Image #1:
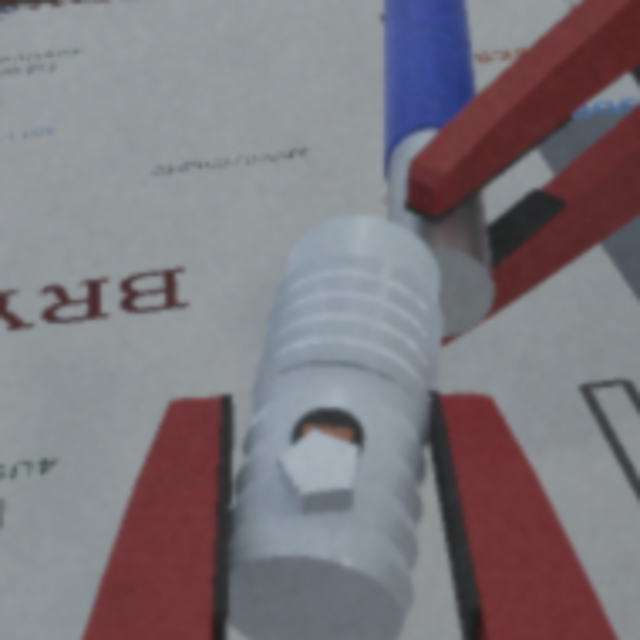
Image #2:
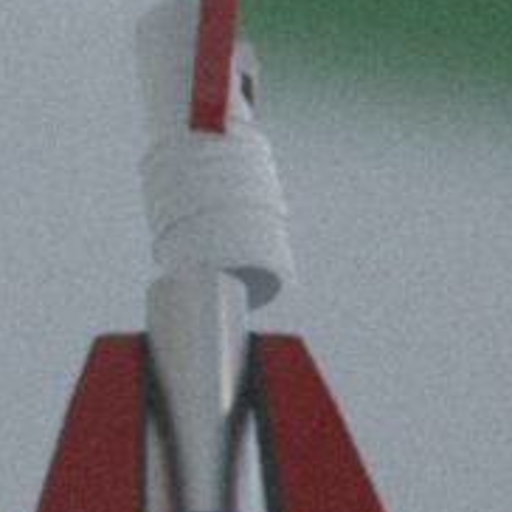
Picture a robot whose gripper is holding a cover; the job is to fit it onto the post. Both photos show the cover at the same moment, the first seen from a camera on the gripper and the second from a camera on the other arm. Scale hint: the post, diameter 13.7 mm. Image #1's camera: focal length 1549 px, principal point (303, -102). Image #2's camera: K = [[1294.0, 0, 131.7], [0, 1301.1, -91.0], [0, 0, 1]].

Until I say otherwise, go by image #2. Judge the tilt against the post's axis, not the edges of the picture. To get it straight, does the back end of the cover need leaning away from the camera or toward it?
Toward the camera
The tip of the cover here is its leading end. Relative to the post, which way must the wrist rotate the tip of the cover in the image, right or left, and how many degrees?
Left, 8 degrees
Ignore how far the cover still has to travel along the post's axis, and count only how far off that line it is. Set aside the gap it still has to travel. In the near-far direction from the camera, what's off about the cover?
It's too far from the camera.
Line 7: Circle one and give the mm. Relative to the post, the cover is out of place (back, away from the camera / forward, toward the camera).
Back, away from the camera, 10 mm
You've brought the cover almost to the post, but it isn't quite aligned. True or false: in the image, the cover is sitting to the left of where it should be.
False
